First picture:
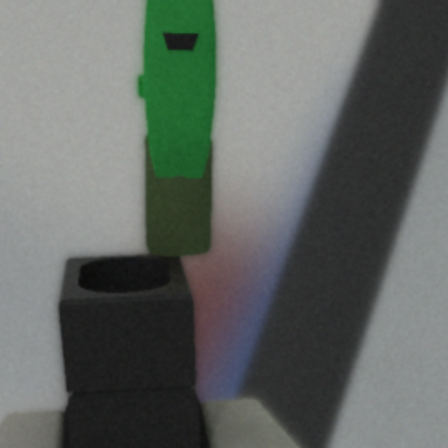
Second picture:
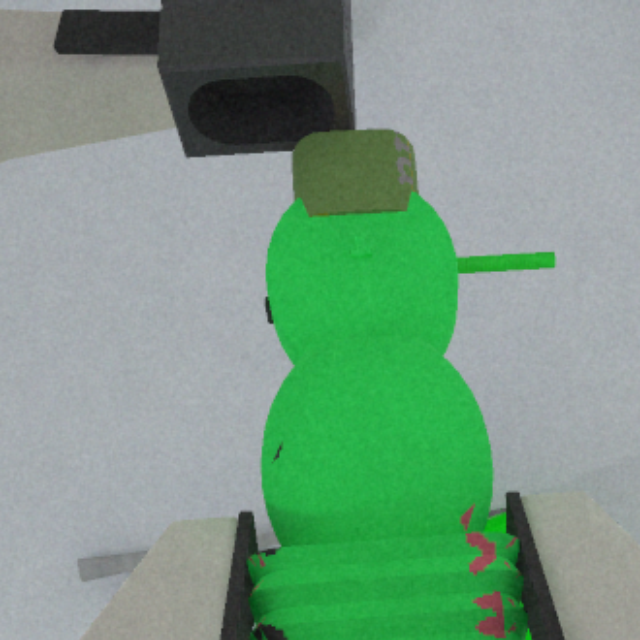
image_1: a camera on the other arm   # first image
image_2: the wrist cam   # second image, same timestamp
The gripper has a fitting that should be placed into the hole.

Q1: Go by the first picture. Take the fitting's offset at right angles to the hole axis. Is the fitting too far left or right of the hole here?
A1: right

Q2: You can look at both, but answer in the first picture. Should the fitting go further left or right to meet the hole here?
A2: left

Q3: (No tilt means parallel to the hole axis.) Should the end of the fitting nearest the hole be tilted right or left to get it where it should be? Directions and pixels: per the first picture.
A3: right

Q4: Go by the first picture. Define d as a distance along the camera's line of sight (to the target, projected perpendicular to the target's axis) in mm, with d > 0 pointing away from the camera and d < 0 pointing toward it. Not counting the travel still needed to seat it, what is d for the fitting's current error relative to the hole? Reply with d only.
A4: 9

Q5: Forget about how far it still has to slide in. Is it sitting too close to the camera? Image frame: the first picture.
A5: No

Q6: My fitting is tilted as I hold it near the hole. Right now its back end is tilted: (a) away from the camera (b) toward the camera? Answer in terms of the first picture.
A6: a

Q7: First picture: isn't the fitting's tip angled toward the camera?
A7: yes

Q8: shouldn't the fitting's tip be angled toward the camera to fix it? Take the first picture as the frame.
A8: no
